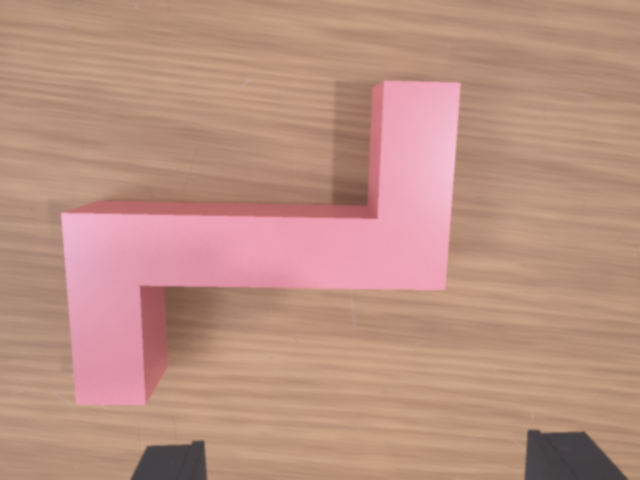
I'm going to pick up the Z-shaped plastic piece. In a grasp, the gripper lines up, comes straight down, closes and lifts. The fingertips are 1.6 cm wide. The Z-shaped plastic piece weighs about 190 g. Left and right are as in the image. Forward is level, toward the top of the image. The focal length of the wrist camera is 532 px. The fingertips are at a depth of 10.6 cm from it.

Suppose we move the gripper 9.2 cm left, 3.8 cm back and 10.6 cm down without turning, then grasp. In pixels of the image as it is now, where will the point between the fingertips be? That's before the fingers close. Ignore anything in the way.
[108, 393]

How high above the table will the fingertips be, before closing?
2.6 cm

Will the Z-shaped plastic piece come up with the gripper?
Yes.

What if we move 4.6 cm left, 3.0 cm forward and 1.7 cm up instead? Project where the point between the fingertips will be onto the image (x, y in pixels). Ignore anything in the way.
[82, 369]

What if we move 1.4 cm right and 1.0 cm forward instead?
[440, 424]
